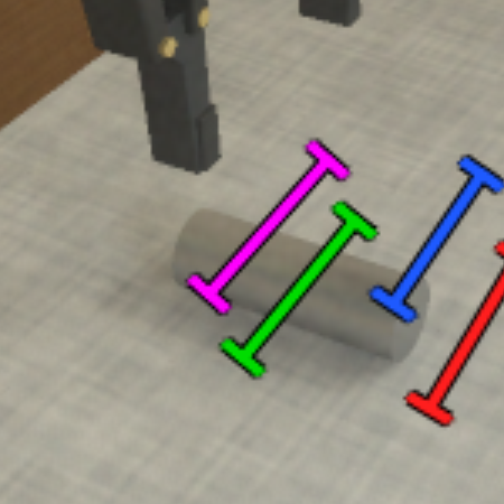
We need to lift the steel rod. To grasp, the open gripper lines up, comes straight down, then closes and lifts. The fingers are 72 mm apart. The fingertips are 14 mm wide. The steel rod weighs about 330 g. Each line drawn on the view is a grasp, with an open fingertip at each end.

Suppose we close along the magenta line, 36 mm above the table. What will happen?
The fingers miss it, and close on air.
